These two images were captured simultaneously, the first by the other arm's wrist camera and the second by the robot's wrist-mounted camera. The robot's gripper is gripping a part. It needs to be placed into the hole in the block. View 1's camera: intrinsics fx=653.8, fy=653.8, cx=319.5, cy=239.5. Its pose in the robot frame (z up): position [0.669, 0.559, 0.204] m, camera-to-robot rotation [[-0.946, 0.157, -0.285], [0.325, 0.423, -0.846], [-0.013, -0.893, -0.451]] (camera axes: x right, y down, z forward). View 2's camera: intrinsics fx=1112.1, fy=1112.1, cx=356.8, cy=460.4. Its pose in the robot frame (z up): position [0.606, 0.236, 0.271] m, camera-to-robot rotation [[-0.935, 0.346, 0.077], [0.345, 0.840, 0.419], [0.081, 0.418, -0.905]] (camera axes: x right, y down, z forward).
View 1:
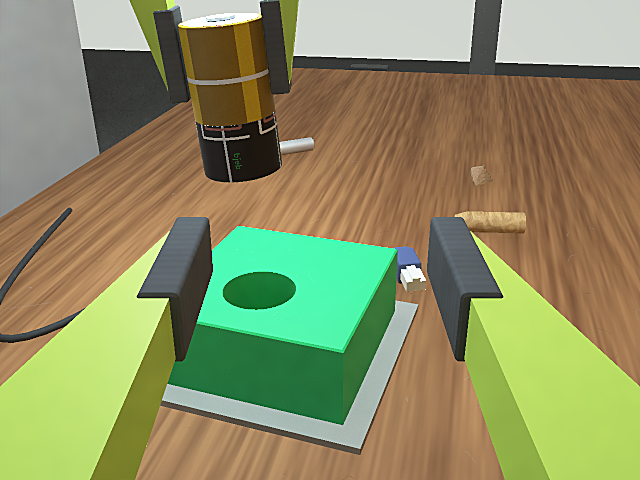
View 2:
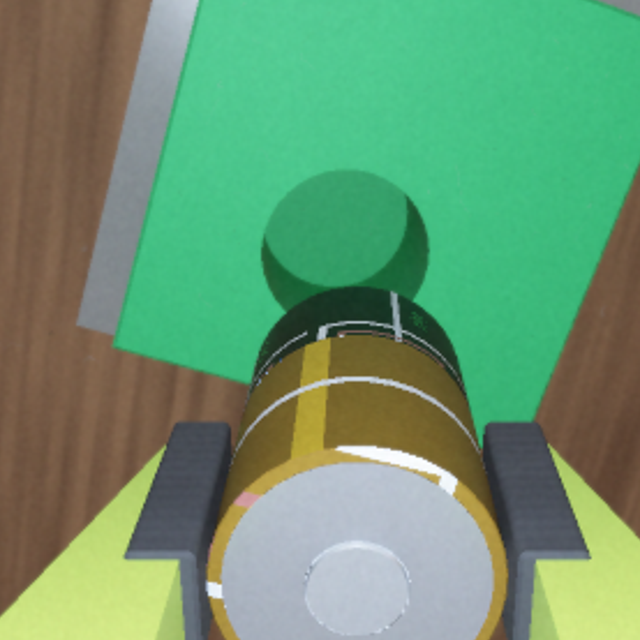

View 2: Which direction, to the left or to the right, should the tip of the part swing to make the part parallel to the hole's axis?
left

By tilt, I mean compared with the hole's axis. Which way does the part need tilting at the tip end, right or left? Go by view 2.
Left

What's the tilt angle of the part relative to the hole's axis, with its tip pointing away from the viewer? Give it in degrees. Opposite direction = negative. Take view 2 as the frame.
1

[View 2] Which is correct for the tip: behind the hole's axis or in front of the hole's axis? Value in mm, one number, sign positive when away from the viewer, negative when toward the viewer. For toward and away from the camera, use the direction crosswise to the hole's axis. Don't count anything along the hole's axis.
4.3

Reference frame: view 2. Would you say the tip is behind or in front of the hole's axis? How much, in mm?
4.3 mm behind
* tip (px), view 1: (243, 168)
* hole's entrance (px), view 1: (259, 289)
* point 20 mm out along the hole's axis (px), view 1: (257, 252)
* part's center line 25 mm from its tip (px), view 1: (234, 111)
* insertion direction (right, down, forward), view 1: [0.01, 0.89, 0.45]
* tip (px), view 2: (357, 386)
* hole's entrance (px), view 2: (345, 254)
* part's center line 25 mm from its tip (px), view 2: (357, 450)
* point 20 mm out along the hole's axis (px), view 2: (353, 281)
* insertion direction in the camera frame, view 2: [-0.08, -0.42, 0.90]
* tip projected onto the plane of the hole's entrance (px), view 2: (333, 279)
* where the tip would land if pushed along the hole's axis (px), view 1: (252, 295)

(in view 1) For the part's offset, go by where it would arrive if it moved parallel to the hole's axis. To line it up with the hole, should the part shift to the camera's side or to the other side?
the other side

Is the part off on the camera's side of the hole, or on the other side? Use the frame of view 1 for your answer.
the camera's side
